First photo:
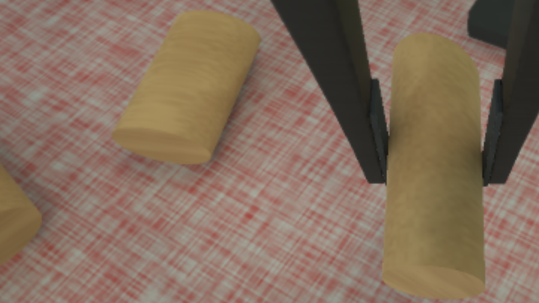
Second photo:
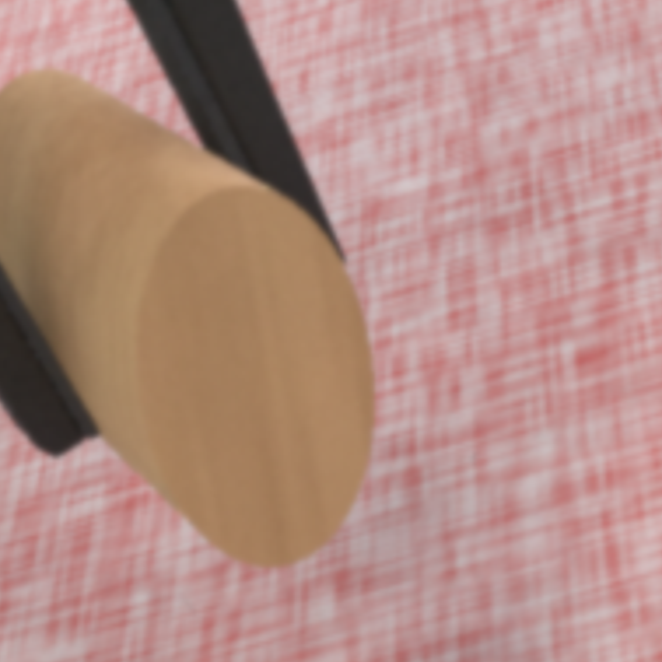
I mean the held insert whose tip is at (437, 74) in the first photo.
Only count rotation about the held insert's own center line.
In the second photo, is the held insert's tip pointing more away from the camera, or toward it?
toward
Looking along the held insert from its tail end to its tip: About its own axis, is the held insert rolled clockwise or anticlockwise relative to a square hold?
anticlockwise
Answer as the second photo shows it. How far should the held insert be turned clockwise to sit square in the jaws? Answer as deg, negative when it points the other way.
-18
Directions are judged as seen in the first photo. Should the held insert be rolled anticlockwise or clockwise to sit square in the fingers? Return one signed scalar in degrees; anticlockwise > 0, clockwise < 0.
-18
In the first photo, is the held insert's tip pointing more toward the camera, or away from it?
away
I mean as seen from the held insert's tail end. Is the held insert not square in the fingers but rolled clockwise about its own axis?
no
